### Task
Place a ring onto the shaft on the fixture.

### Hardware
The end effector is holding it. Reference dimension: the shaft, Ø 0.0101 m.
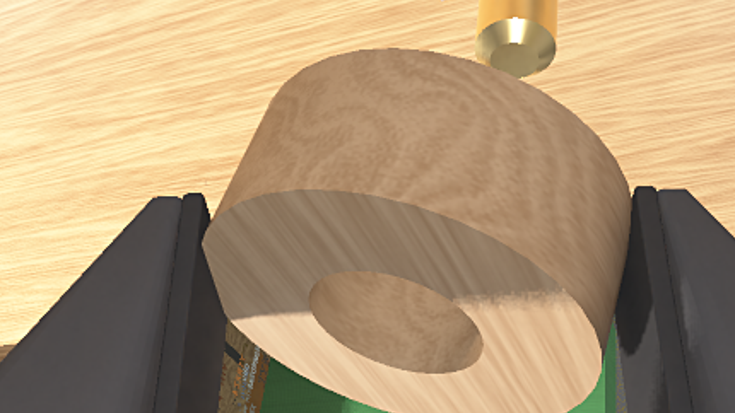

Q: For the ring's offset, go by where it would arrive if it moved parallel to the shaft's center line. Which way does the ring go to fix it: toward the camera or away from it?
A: Toward the camera, 1.3 mm.
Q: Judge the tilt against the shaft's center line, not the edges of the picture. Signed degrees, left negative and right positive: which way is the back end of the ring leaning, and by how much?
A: -11°
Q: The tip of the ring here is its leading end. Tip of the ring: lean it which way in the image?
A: Left
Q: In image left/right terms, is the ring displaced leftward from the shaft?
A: Yes
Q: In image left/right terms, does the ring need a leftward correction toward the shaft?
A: No
